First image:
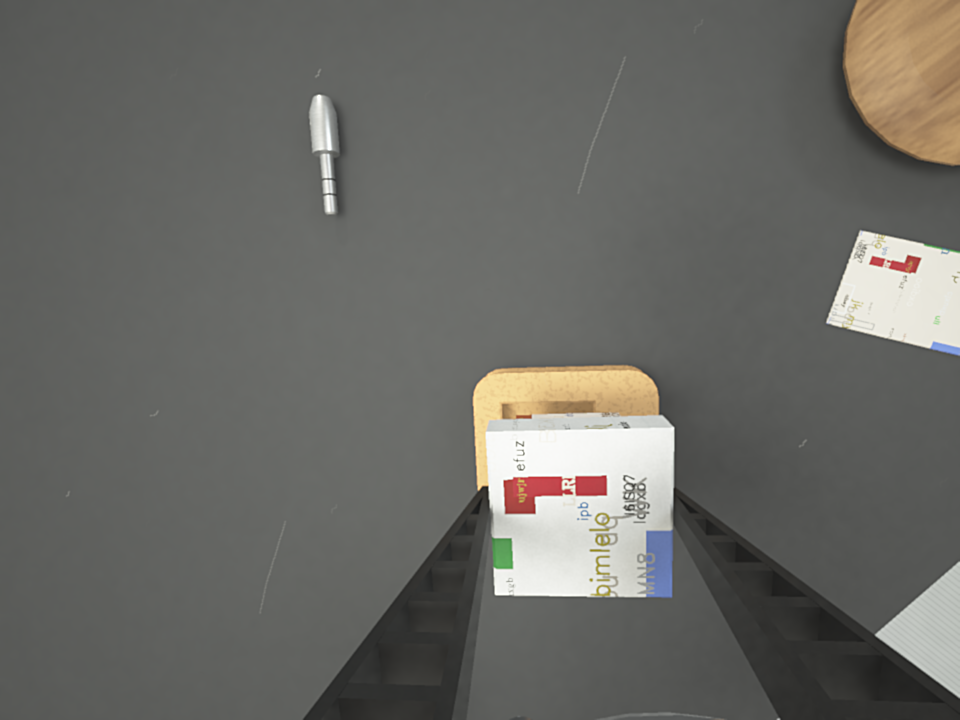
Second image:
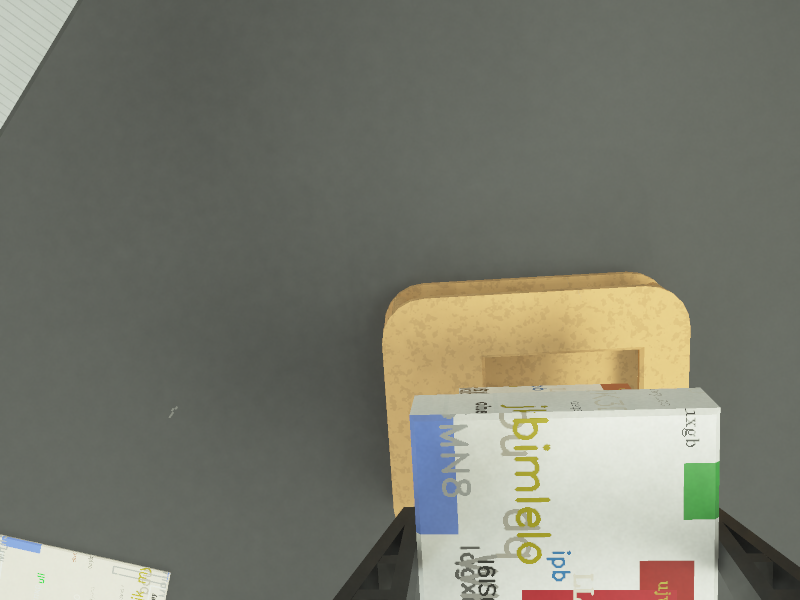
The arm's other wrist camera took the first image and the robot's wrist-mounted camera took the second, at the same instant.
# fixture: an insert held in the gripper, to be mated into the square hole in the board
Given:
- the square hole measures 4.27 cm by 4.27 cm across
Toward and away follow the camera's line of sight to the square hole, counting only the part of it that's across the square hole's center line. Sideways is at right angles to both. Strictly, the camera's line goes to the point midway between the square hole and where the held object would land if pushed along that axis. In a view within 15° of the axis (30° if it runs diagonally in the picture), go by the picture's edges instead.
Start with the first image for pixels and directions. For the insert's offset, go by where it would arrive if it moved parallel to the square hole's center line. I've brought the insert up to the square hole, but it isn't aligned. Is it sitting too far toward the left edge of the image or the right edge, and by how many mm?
The right edge, 8.7 mm
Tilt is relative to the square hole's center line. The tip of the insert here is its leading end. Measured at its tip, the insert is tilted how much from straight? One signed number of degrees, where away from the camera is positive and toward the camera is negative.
-3.8°
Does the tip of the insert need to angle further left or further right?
Further right
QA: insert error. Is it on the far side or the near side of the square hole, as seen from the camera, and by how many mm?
Near side, 1.4 mm
